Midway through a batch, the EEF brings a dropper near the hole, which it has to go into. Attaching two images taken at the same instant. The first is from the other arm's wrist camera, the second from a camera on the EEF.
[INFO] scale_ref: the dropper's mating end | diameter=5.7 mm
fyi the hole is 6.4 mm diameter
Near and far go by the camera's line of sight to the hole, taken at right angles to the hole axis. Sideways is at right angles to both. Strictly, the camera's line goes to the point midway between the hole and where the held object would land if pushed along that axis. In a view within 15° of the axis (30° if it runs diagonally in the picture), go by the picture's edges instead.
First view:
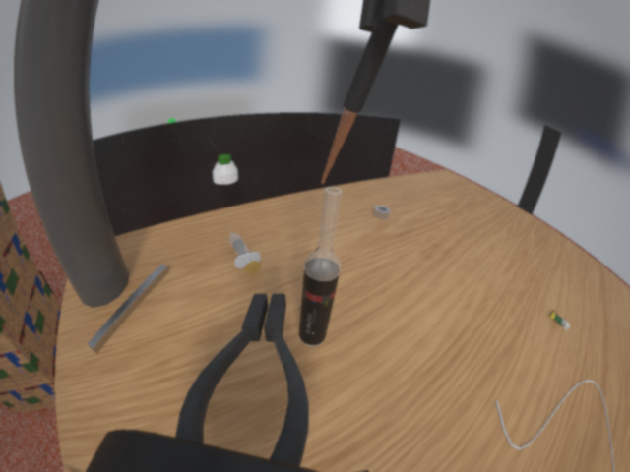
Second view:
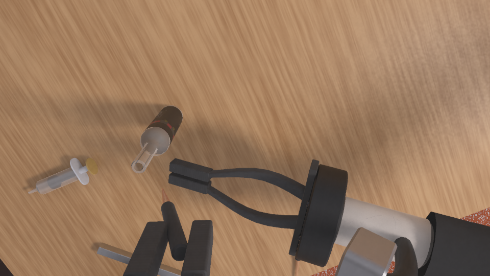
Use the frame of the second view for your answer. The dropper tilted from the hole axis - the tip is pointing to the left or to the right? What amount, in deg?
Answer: 9.0 degrees left
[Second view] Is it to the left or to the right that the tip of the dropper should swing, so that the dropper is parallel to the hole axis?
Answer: right
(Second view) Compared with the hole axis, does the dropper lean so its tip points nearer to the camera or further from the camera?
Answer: further
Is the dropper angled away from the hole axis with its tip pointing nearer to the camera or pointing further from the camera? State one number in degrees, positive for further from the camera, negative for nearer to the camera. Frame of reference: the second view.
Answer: +15.6
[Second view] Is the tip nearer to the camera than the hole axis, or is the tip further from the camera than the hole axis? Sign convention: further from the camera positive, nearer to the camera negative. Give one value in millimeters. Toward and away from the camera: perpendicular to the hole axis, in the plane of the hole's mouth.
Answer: +1.0
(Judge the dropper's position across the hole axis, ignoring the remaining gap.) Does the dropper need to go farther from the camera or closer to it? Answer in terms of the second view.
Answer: Closer to the camera, by 1.0 mm.
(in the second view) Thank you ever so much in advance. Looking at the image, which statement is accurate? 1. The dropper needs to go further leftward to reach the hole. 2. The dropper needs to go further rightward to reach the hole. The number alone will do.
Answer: 1
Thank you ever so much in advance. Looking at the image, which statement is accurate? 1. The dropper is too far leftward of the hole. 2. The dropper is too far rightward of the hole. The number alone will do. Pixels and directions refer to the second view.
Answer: 2
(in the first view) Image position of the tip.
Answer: [322, 182]
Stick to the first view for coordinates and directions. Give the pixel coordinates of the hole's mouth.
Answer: [333, 190]
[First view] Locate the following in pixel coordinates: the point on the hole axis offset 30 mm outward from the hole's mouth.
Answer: [340, 138]
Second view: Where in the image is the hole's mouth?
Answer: [138, 166]
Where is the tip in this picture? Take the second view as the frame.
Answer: [162, 188]
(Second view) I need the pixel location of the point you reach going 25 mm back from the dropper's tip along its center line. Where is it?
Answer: [165, 200]
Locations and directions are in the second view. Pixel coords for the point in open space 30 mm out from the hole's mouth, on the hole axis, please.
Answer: [126, 185]
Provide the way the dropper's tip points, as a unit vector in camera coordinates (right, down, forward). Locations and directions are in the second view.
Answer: [-0.30, -0.14, 0.94]
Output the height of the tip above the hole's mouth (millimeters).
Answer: 11.6
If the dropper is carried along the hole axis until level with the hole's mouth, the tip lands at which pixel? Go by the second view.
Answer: [165, 181]
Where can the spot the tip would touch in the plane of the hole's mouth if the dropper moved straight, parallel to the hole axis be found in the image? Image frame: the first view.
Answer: [319, 204]
